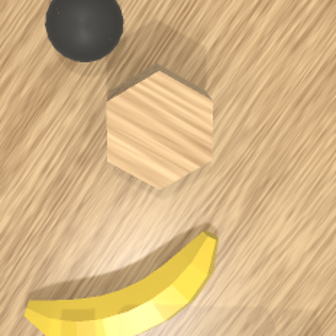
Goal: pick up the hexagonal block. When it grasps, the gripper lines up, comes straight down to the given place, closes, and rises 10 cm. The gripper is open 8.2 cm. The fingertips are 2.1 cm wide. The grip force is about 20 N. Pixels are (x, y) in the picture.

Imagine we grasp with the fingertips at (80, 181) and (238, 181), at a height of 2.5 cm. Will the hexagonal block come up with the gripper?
No
